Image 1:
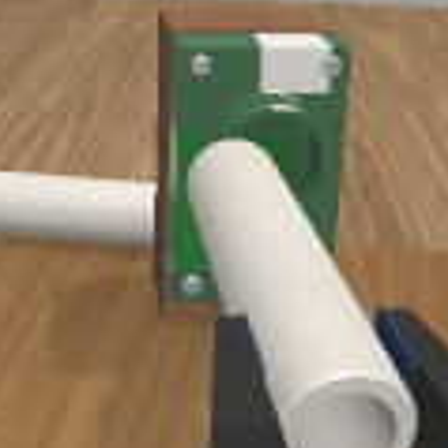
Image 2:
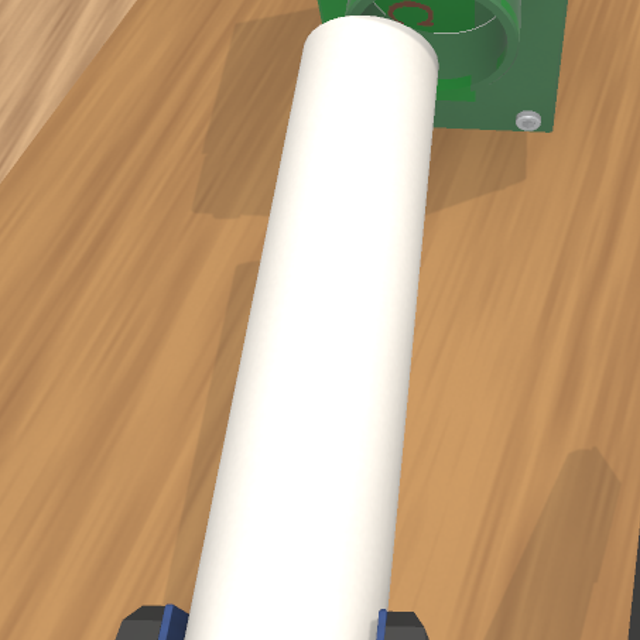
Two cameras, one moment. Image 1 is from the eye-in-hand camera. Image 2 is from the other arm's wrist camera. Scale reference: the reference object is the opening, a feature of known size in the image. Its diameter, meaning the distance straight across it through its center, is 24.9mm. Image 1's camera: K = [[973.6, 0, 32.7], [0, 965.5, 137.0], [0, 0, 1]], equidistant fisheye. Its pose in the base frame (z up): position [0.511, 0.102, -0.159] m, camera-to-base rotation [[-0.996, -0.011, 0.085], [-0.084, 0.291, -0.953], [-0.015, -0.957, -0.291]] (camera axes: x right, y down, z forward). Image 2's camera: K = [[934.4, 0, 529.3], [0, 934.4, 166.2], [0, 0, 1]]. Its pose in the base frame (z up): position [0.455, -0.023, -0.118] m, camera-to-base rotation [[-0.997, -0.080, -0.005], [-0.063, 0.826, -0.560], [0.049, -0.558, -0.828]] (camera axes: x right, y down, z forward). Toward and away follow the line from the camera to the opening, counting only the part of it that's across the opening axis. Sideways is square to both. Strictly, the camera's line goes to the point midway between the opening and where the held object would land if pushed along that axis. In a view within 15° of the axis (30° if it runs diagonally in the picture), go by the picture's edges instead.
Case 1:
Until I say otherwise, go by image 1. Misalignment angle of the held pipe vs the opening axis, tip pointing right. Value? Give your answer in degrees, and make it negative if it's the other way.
0.0
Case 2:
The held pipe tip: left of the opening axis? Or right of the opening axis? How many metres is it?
Left, 0.0116 m
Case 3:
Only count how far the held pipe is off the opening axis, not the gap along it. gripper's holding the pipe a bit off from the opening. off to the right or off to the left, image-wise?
to the left
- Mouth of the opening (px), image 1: (273, 161)
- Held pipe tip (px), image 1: (232, 182)
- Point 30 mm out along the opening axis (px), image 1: (300, 204)
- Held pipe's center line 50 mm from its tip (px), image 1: (270, 265)
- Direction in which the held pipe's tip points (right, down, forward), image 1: [0.04, -0.29, 0.96]
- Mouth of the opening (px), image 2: (431, 42)
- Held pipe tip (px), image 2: (371, 61)
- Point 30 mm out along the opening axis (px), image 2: (416, 197)
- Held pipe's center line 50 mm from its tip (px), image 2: (330, 339)
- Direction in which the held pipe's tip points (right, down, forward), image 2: [0.02, -0.83, 0.56]
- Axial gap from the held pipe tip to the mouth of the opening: 0.0002 m
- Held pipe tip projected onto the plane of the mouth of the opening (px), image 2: (371, 61)
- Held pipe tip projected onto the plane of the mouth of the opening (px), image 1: (231, 182)
